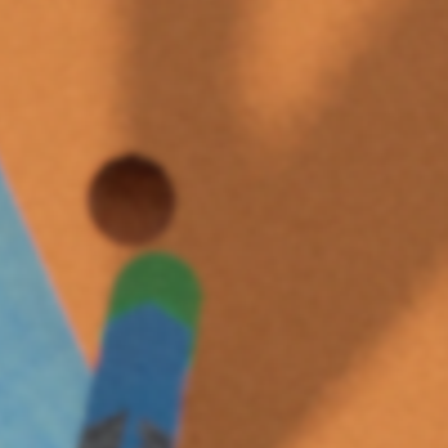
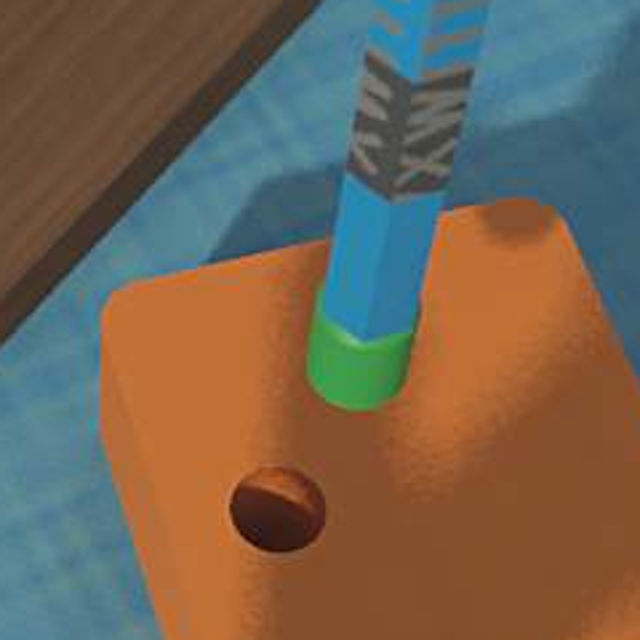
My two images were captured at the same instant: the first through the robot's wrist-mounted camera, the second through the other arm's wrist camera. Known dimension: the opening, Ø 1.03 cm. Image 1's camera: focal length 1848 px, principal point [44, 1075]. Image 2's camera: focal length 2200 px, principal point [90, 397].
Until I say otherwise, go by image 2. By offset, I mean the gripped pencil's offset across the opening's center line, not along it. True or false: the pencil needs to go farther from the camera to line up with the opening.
False
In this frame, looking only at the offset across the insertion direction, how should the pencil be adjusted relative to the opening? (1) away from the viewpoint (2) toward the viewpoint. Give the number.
2
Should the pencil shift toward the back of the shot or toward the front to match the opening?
Toward the front
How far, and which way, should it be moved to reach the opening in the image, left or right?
5.0 mm left
